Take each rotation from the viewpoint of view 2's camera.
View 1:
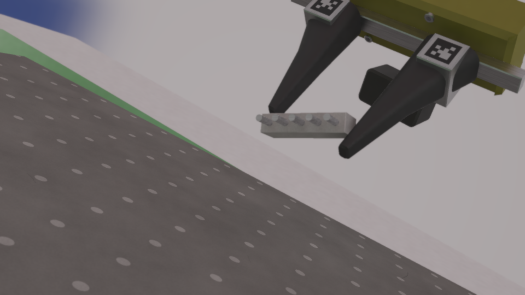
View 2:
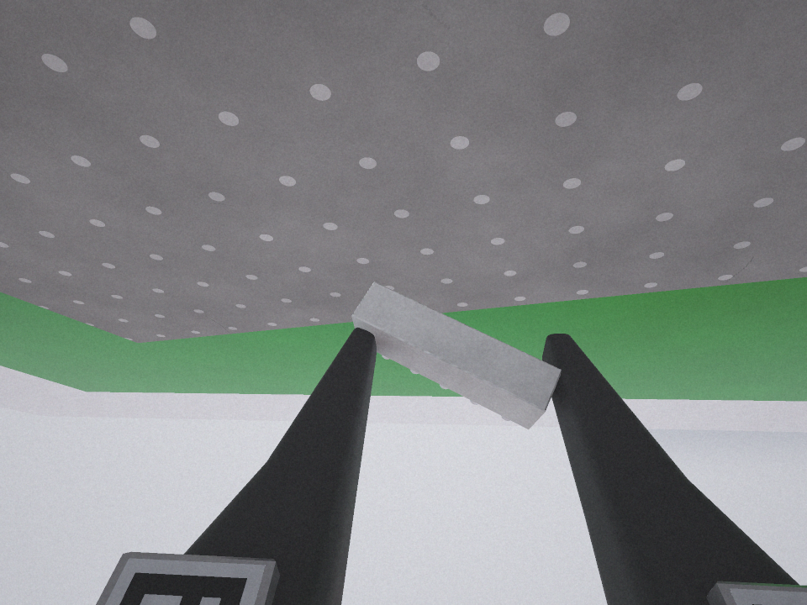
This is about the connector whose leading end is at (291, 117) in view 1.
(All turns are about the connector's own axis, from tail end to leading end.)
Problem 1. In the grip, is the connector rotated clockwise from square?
yes
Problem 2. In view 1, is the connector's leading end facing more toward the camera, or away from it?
toward
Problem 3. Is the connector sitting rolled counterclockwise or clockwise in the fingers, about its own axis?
clockwise
